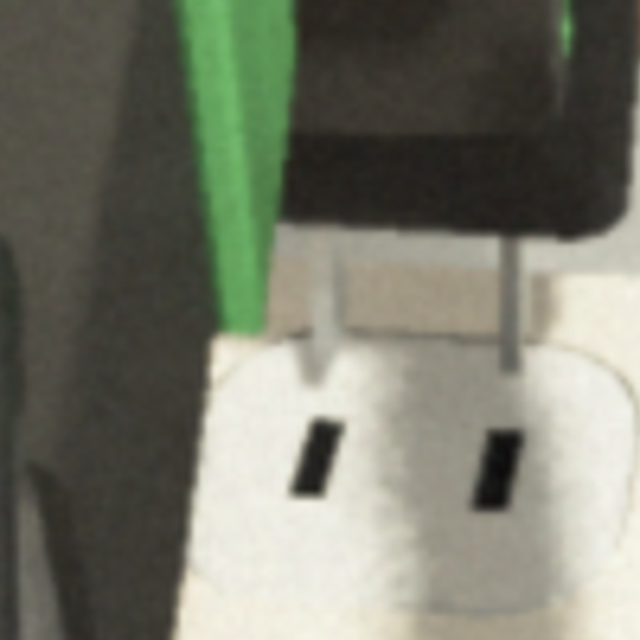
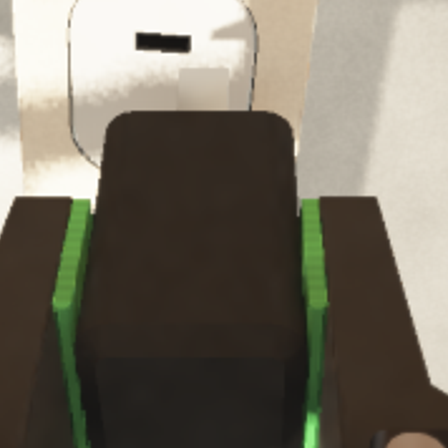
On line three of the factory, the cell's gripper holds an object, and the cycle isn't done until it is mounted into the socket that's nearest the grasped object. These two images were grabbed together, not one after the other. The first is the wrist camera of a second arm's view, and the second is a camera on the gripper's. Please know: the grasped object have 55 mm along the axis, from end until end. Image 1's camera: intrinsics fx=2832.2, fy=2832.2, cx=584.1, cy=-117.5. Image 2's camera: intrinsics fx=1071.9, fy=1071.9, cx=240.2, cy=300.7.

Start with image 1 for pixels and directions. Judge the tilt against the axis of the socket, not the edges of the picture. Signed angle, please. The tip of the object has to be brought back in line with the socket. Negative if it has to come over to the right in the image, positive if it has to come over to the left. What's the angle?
-5°
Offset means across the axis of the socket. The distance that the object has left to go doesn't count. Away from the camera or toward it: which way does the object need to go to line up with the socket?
toward
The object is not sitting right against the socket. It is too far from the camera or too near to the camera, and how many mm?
Too far from the camera, by 6 mm.
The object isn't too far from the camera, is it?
Yes, it is.
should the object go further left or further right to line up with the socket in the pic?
further left
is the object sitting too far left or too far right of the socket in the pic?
too far right
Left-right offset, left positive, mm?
-2 mm
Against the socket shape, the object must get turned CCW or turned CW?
CW
